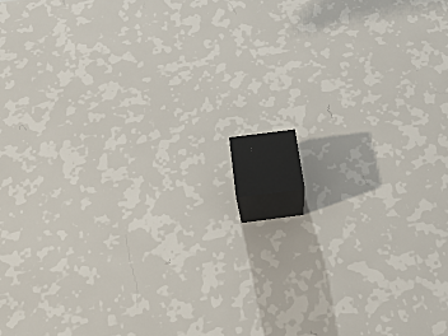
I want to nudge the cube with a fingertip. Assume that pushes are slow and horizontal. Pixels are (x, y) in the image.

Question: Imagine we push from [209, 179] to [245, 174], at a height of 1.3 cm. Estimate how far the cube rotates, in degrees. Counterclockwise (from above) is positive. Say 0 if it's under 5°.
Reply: -11
